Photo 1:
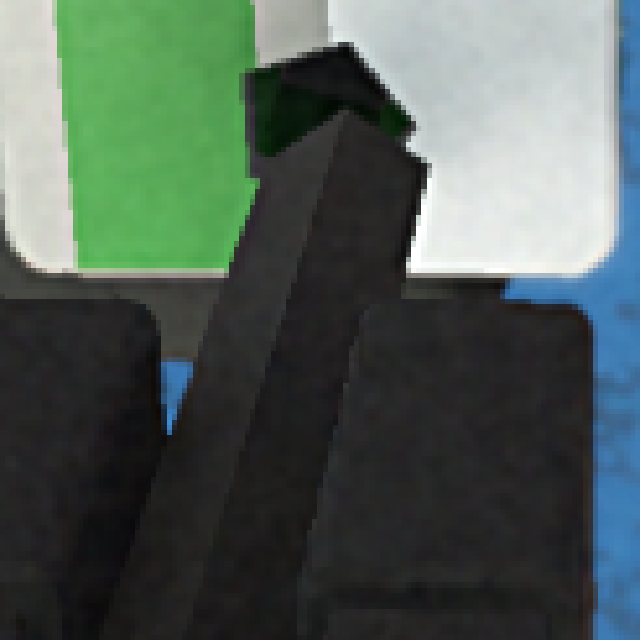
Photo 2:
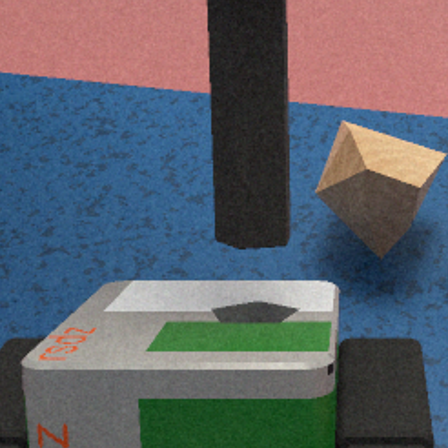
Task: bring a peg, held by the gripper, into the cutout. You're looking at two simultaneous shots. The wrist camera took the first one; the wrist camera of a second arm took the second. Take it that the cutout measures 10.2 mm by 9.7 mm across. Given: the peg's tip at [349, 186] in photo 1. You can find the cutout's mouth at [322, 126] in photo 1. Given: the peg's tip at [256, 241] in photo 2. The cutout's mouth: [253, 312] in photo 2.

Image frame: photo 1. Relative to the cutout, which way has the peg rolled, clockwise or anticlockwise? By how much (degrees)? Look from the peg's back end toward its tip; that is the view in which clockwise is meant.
Anticlockwise, 17.5°

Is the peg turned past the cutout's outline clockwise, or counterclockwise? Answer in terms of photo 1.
counterclockwise

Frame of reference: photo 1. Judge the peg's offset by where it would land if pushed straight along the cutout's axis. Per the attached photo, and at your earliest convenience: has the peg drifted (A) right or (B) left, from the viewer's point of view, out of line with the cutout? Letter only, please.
A
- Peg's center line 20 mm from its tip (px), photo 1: [298, 366]
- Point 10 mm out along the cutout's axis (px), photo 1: [299, 202]
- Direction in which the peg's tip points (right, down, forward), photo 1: [0.03, -0.37, 0.93]
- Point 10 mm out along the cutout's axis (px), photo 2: [251, 224]
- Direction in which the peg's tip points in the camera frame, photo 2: [0.00, 0.97, 0.24]
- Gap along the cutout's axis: 7.6 mm
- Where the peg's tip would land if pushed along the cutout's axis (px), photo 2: [257, 307]
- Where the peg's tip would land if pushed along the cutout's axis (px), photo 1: [364, 129]

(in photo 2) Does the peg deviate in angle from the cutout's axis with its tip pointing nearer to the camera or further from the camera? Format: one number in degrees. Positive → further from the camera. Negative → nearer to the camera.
0.5

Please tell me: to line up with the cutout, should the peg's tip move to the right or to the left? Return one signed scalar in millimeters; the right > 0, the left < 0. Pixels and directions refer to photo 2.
-0.4
